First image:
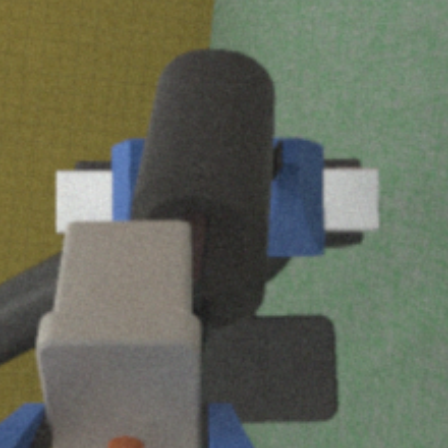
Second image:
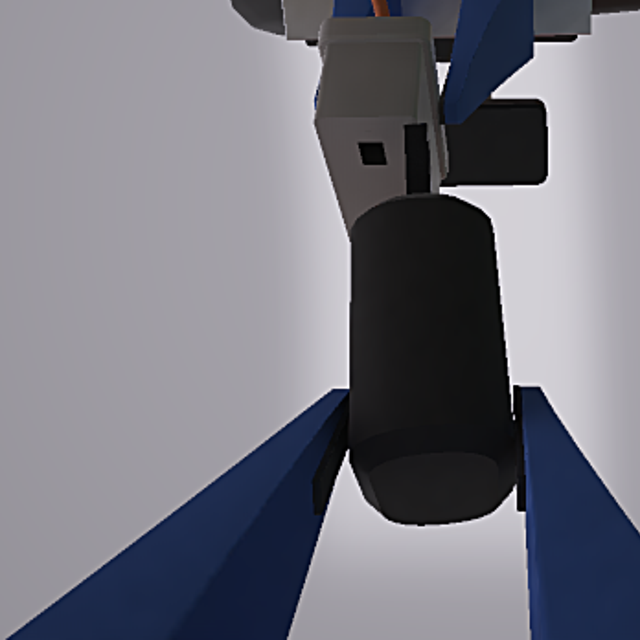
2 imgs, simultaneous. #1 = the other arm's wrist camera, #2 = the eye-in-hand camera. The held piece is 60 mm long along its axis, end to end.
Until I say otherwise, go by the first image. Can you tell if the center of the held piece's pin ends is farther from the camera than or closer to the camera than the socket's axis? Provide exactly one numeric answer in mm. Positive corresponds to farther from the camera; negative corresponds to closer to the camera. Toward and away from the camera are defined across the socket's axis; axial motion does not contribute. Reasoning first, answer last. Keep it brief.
Leading end at (188,342), socket at (134,319)
Gap along the axis ≈ 0.3 mm
Pushed straight in, it lands at (188,343)
Its miss has a component of 22.4 px farther from the camera
Scale that way ≈ 4.09 px/mm
Offset = 22.4 / 4.09 = 5.5 mm
Answer: 5.5
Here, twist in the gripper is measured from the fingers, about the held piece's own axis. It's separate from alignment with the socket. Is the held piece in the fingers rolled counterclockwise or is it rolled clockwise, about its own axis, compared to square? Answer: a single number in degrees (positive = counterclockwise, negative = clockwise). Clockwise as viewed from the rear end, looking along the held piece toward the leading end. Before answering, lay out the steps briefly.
Across its leading end, its midline runs from (176,341) to (200,342)
Square in the fingers, that would run from (176,341) to (200,342)
So it's rolled about 0°
Answer: 0
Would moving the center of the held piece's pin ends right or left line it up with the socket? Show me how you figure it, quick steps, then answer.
Leading end at (188,342), socket at (134,319)
Gap along the axis ≈ 0.3 mm
Pushed straight in, it lands at (188,343)
Its miss has a component of 54.6 px right
Scale that way ≈ 6.21 px/mm
Offset = 54.6 / 6.21 = 8.8 mm
Answer: Left
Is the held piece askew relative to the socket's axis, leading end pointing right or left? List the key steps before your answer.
Leading end at (188,342)
50 mm back along its center line: (213,150)
If it were straight, that would be at (191,150)
The difference has a component of 22.4 px right
At about 4.98 px/mm, that's 22.4 / 4.98 = 4.5 mm
Its rear end leans asin(4.5 / 50) = 5° that way, so its leading end points left
Answer: Left
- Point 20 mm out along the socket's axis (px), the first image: (140,232)
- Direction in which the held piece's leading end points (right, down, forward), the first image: [-0.09, 0.66, -0.74]
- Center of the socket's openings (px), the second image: (381,189)
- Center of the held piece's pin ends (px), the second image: (421,171)
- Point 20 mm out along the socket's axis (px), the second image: (372,278)
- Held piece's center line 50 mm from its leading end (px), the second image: (434,426)
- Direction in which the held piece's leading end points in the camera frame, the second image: [-0.10, -0.81, 0.58]
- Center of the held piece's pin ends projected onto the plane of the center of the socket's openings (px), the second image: (421,169)
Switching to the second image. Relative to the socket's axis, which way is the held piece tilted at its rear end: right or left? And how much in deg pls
Right, 5 degrees
